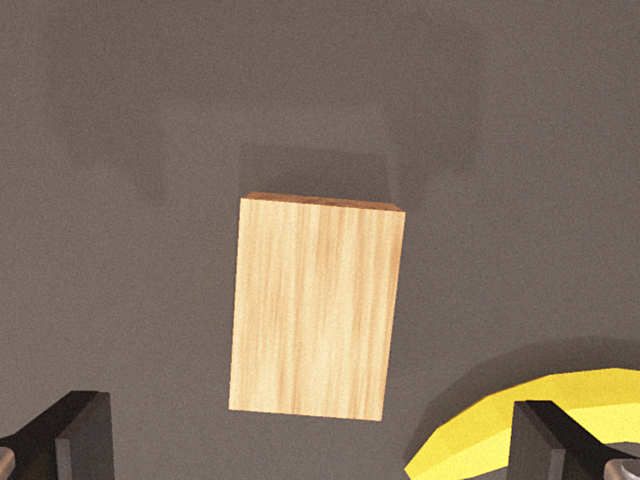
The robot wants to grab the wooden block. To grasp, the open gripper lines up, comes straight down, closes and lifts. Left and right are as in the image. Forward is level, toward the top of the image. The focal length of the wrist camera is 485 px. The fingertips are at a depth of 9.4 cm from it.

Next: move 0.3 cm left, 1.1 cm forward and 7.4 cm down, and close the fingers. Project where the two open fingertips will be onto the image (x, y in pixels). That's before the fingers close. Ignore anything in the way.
(194, 286) and (417, 291)

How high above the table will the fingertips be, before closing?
0.5 cm

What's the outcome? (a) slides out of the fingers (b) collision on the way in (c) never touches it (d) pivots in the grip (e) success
e
